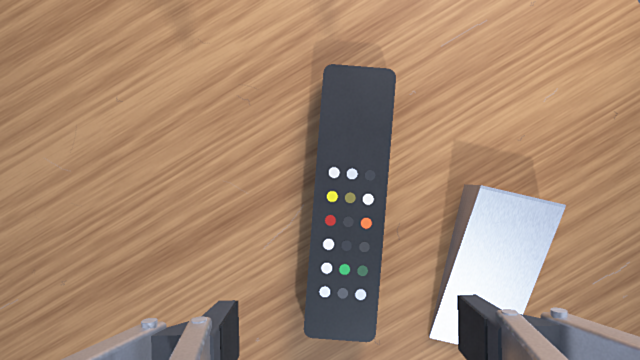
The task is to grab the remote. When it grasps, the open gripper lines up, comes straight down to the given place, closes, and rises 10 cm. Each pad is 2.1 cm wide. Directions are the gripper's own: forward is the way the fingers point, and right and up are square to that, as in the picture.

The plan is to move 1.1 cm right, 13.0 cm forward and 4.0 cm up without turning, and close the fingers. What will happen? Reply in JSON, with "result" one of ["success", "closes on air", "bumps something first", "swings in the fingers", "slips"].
{"result": "success"}
